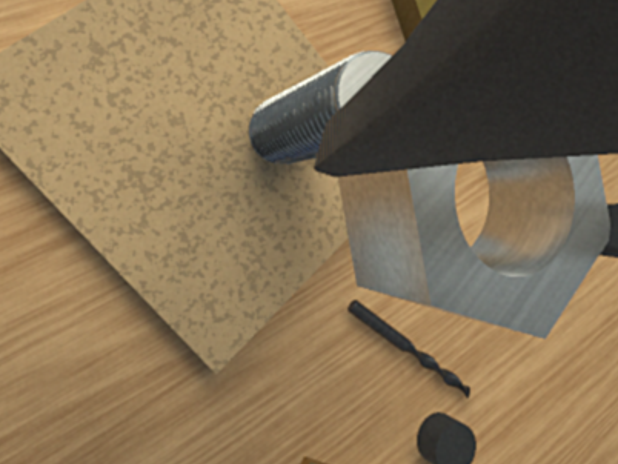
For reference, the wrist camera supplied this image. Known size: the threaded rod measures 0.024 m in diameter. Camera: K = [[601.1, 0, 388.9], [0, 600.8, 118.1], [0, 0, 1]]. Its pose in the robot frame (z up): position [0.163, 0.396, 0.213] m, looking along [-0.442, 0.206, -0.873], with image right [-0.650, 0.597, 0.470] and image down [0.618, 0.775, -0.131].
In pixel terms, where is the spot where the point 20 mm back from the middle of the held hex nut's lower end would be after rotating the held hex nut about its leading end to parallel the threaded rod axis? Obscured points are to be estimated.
(509, 190)
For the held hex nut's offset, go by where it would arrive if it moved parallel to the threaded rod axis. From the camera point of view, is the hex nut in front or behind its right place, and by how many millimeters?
In front, 12.6 mm
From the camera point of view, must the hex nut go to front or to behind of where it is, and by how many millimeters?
To behind, 12.6 mm
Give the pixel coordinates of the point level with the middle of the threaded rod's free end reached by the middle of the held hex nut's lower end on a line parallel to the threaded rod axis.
(352, 196)
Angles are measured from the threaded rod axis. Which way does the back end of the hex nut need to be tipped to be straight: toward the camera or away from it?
The back end needs to be tipped toward the camera.
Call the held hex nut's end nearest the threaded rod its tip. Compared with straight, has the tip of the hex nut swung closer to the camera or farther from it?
closer
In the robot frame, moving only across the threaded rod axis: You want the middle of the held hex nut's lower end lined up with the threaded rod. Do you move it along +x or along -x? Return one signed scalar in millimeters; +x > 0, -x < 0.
-21.7
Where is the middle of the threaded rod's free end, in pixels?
(379, 96)
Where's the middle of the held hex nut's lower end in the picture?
(437, 193)
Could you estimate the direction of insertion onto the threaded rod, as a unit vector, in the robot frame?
[0.00, 0.00, -1.00]
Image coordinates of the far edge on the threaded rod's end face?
(417, 89)
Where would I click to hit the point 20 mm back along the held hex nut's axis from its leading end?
(517, 193)
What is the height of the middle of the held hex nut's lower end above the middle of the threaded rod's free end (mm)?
36.4 mm
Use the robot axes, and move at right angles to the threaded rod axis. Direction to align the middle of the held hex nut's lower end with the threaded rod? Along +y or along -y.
-y
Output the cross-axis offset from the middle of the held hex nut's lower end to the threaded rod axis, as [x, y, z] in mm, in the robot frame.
[-21.7, -13.1, 0.0]
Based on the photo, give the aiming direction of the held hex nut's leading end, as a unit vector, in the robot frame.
[0.04, -0.07, -1.00]
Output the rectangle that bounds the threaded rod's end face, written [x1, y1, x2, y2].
[338, 52, 418, 140]
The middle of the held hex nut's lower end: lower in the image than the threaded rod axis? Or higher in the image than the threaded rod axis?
Lower
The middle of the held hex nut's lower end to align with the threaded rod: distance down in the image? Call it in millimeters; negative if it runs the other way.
-22.0
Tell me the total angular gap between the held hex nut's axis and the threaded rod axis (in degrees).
4 deg
